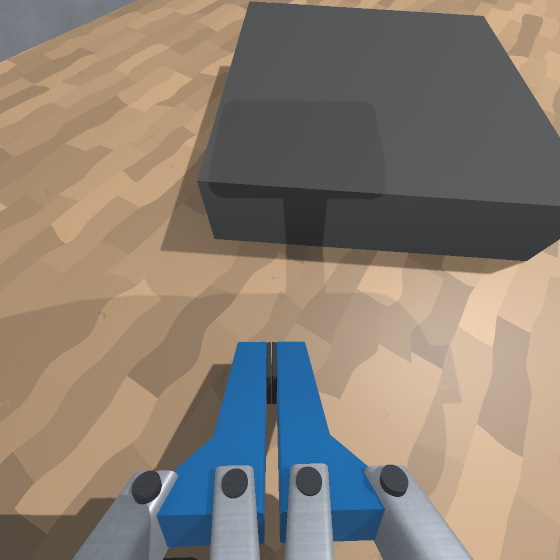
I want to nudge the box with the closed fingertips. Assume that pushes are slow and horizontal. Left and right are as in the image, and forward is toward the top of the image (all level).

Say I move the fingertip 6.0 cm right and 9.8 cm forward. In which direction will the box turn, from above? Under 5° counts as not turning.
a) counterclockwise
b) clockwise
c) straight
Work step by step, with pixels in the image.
The push goes from (271, 355) to (396, 153).
In the image, it goes mostly up.
The center of mass is at (367, 112). Projected to the push's height, it's at (364, 122).
The push's line passes right of the center of mass.
Pushing up, right of the center of mass, turns it counterclockwise.
Answer: a
